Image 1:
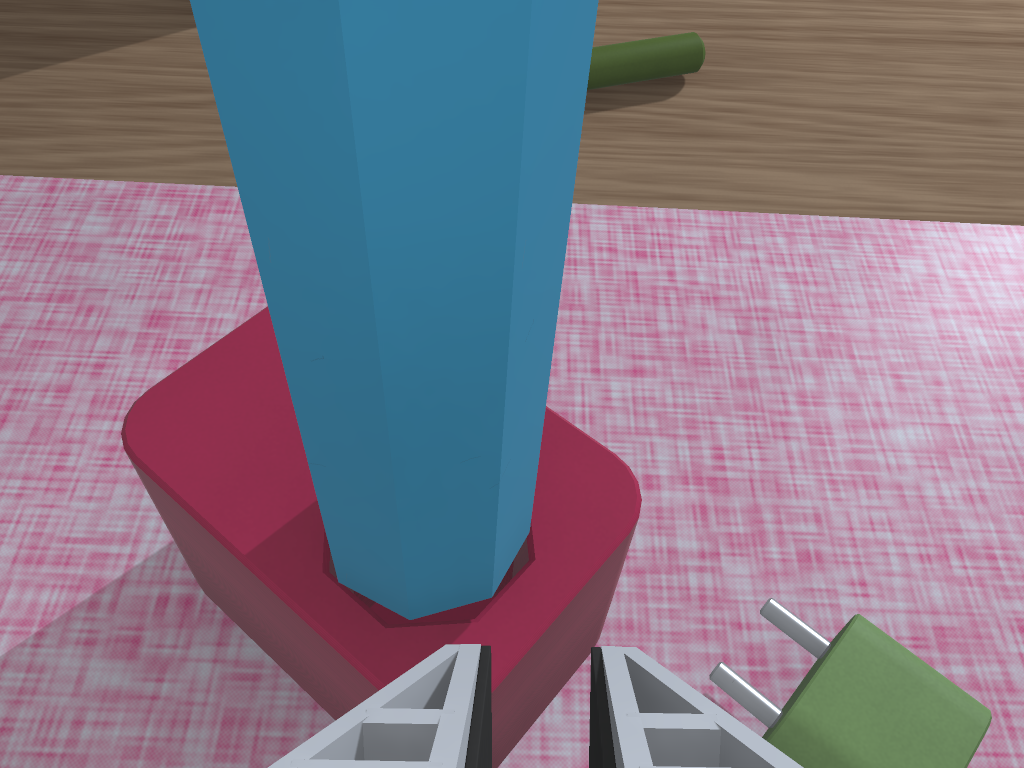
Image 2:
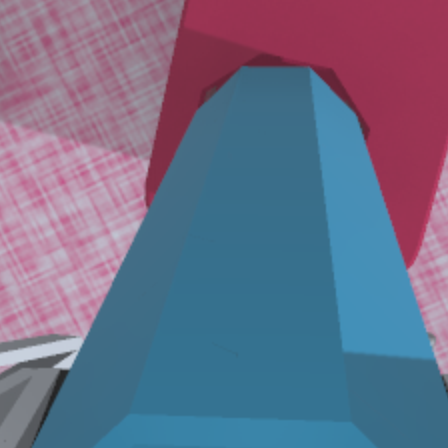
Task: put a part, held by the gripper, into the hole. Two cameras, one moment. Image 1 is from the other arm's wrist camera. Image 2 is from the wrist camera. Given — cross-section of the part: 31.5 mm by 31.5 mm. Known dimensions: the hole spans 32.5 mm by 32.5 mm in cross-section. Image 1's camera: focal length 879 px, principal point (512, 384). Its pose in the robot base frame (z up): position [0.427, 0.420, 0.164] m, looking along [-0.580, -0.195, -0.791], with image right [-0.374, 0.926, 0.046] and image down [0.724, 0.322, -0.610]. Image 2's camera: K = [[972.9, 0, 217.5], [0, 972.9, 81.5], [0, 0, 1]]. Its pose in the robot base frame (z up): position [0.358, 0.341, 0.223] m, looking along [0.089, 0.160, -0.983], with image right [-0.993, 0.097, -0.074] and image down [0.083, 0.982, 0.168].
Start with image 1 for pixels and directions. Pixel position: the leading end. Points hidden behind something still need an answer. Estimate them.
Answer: (426, 525)
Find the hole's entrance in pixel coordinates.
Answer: (428, 526)
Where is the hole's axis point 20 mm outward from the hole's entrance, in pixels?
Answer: (424, 461)
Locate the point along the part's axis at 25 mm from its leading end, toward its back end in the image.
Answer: (421, 440)
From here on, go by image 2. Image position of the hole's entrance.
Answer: (277, 143)
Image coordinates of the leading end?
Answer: (275, 143)
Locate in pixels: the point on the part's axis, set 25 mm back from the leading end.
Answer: (272, 176)
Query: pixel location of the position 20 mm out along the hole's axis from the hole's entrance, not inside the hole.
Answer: (275, 168)
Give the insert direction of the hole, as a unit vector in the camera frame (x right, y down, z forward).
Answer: [0.07, -0.17, 0.98]
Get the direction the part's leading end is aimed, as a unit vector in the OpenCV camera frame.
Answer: [0.07, -0.17, 0.98]
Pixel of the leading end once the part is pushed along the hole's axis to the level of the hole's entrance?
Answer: (275, 142)
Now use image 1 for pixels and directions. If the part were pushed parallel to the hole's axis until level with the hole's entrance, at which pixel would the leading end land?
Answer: (426, 528)
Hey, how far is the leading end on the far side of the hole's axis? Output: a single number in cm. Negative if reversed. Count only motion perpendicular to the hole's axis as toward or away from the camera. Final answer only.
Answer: -0.03
